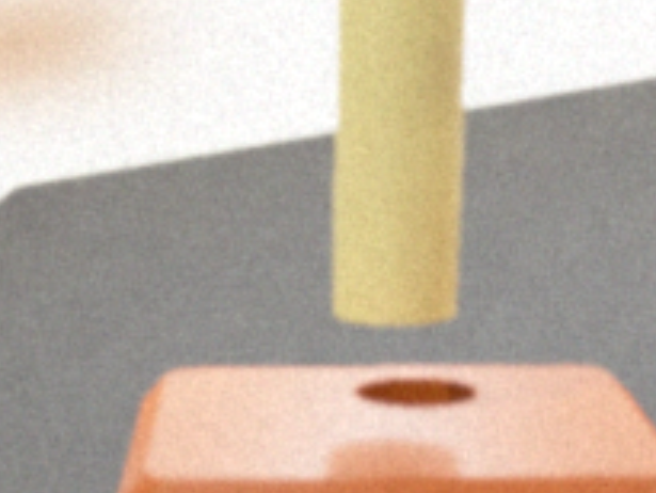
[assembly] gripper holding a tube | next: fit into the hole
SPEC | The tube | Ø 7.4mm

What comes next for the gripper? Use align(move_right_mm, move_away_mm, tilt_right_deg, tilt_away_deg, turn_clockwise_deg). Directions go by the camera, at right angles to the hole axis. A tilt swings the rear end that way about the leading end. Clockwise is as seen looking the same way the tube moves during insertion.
align(1.5, 4.2, 0, 0, 0)
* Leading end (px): (394,312)
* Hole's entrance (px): (416,391)
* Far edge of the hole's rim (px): (416,377)
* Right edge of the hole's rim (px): (479,392)
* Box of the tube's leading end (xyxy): [334, 300, 455, 325]
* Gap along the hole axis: 5.9 mm
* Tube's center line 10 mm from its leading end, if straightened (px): (398,139)
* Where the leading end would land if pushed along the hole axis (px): (392,408)
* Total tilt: 0 degrees
